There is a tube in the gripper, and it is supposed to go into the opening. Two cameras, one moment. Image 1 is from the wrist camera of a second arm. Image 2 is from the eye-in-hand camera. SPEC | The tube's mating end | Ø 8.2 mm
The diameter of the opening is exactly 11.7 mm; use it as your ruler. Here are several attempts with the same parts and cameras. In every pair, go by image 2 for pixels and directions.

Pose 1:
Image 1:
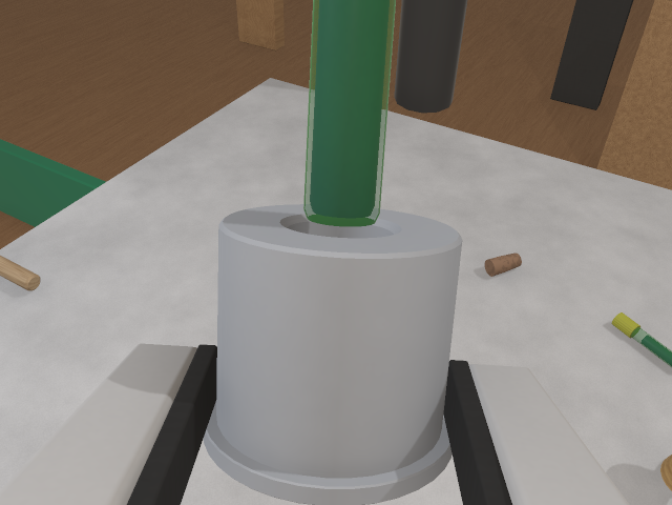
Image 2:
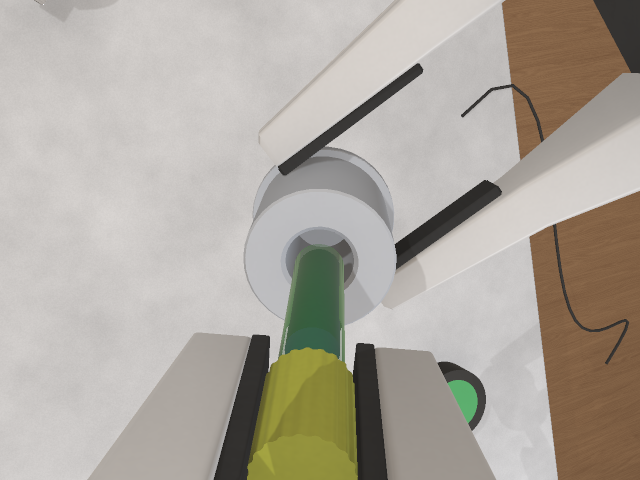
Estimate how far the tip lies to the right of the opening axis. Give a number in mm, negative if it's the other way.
0
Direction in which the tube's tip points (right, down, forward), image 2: [0.03, -0.37, 0.93]

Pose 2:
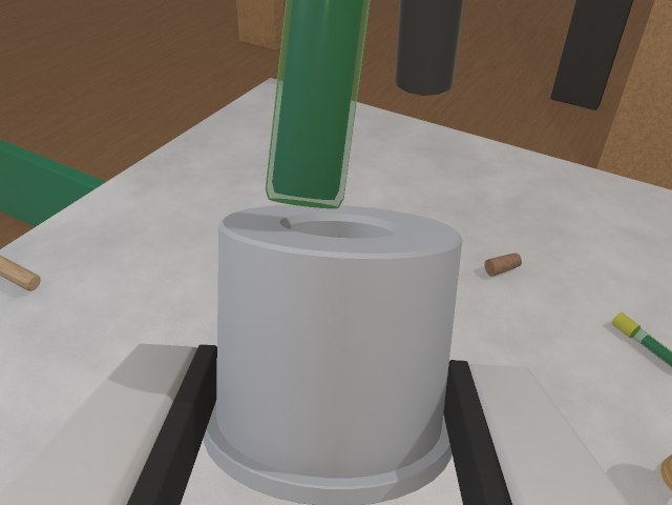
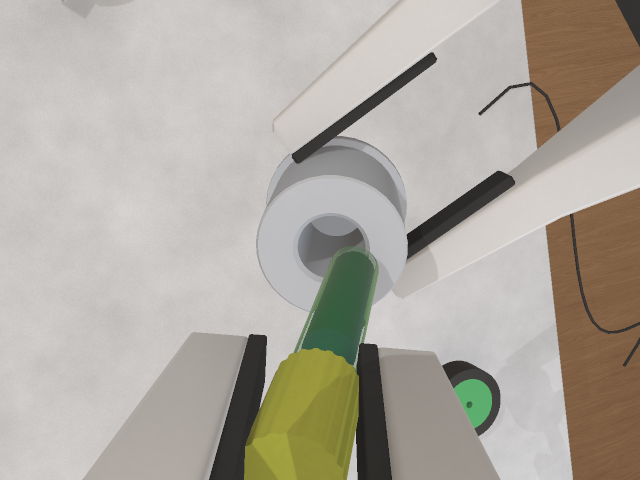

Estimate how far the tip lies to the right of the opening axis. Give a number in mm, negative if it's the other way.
4
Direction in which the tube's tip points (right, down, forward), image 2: [0.18, -0.36, 0.92]

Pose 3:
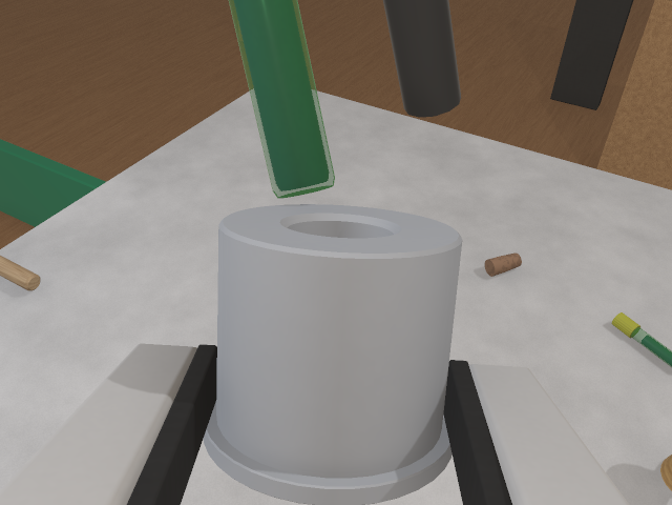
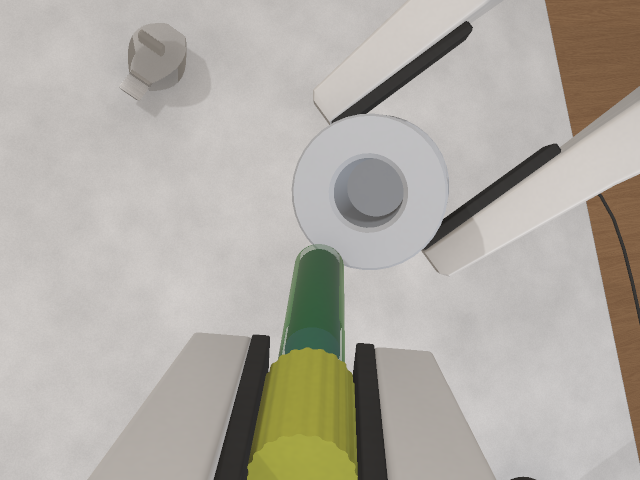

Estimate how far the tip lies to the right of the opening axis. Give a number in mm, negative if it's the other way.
-8
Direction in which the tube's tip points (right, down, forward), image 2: [0.03, -0.37, 0.93]
